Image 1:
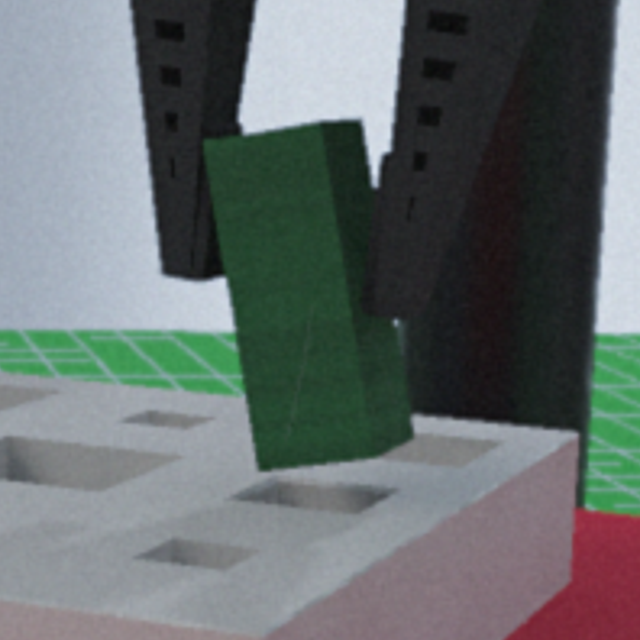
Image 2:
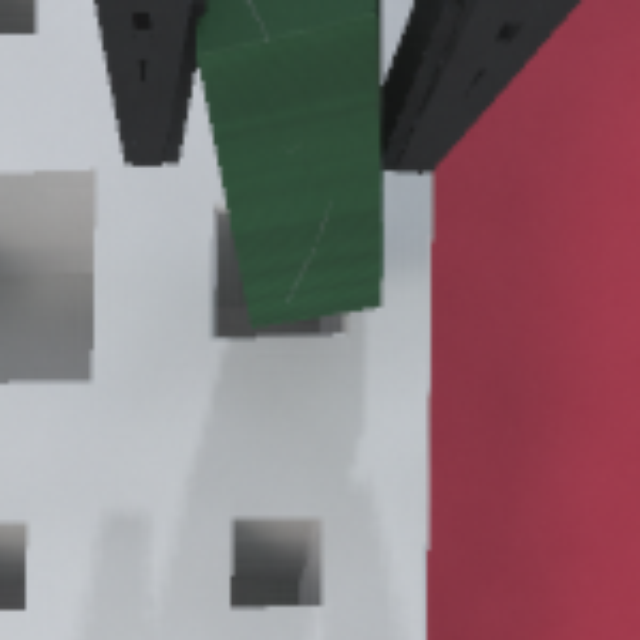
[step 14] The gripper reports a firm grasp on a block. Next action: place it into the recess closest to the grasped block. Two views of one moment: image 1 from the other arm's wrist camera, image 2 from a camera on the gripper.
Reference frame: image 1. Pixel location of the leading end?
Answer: (337, 455)
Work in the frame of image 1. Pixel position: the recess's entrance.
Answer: (315, 493)
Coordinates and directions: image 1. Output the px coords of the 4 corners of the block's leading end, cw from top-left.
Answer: (258, 472), (302, 452), (415, 439), (375, 459)
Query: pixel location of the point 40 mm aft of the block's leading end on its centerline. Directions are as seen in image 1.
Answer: (287, 148)
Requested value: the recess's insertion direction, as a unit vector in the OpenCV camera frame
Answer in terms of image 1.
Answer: [-0.04, 0.98, 0.18]
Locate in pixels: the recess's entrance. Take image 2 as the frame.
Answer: (281, 269)
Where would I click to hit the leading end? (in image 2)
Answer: (317, 255)
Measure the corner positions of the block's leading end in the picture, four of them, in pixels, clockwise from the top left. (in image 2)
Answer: (253, 204), (384, 179), (382, 308), (251, 329)
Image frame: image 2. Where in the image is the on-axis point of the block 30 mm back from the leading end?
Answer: (297, 61)
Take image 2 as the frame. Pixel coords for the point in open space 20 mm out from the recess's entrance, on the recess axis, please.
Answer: (303, 152)
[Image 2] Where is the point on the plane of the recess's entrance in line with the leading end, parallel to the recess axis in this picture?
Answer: (309, 285)
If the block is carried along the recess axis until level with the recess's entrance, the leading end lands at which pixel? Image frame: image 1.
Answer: (335, 500)
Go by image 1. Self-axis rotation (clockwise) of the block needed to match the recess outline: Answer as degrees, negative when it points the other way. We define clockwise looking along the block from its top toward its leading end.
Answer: 0
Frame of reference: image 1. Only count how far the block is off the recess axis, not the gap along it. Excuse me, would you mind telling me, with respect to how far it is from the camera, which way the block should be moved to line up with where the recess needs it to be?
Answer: Farther from the camera
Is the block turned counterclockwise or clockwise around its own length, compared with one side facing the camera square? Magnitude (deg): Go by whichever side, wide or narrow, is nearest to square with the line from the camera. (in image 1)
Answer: Clockwise, 21°
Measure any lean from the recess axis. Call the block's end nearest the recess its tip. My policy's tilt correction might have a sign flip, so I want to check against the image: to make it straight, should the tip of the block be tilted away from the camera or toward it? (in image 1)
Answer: The tip should be tilted away from the camera.
